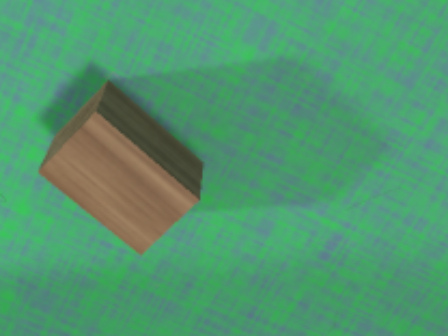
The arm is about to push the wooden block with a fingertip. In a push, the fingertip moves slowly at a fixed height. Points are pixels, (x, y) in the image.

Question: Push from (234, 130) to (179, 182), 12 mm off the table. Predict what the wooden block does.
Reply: It slides, and turns clockwise by about 25° (seen from above).
